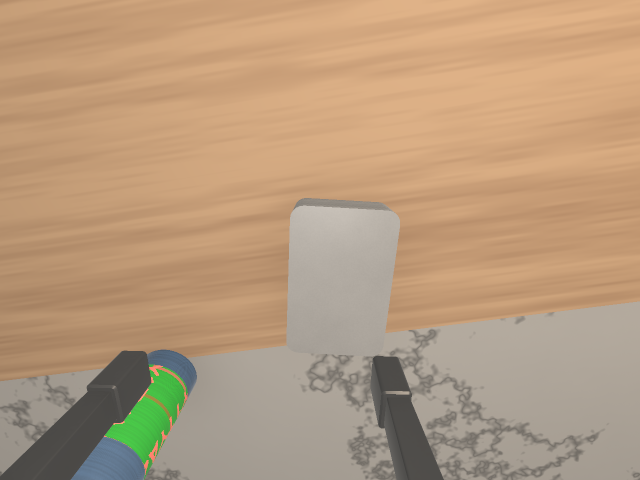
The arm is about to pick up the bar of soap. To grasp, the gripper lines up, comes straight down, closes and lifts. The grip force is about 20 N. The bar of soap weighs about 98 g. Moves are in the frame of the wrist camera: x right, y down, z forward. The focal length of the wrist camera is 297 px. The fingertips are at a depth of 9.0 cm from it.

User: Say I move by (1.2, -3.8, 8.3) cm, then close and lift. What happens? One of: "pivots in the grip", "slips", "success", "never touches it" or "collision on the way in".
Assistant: collision on the way in

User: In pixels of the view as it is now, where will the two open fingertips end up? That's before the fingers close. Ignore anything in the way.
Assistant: (251, 240) and (366, 243)

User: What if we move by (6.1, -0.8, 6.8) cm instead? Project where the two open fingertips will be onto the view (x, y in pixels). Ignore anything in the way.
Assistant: (337, 297) and (463, 300)

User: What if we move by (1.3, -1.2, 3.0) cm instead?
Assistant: (226, 304) and (391, 308)

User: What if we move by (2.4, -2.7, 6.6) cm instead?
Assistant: (267, 262) and (394, 265)

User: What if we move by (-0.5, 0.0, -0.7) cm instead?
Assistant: (116, 378) and (356, 383)

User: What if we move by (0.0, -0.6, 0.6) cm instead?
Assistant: (160, 341) and (368, 346)

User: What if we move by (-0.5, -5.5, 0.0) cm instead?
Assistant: (134, 187) and (355, 191)

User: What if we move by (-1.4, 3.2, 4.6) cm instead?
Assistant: (176, 394) and (322, 397)
